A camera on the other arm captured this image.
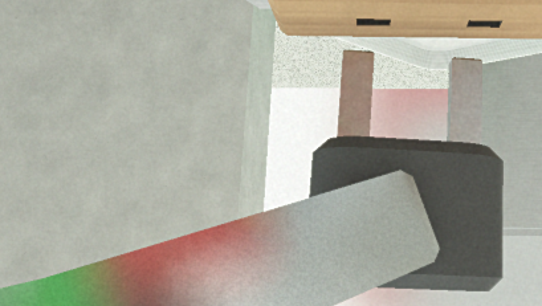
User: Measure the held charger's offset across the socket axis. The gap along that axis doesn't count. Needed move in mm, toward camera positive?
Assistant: 6 mm
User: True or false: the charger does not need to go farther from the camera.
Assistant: True
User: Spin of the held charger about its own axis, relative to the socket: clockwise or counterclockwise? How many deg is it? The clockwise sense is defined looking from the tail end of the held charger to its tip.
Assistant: Clockwise, 4°
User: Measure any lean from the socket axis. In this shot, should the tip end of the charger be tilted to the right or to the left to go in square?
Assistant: It should be tilted to the left.
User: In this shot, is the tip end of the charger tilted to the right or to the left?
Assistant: It's tilted to the right.
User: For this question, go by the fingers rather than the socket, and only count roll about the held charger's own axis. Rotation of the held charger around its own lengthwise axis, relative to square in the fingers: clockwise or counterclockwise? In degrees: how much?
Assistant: Clockwise, 4°
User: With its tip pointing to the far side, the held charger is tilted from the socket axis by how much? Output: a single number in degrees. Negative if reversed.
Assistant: 1
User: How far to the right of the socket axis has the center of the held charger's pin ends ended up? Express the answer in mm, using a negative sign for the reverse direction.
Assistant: -3
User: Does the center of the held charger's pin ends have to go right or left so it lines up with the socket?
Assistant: Right
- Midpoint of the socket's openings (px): [429, 23]
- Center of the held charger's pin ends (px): [412, 56]
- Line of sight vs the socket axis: 72°
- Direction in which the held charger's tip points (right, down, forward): [0.04, -0.96, 0.29]
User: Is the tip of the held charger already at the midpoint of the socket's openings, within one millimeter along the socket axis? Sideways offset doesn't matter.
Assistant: No
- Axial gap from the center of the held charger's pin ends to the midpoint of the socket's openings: 5 mm
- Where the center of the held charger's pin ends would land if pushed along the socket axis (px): [412, 32]
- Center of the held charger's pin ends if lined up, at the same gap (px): [429, 48]
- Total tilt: 2°
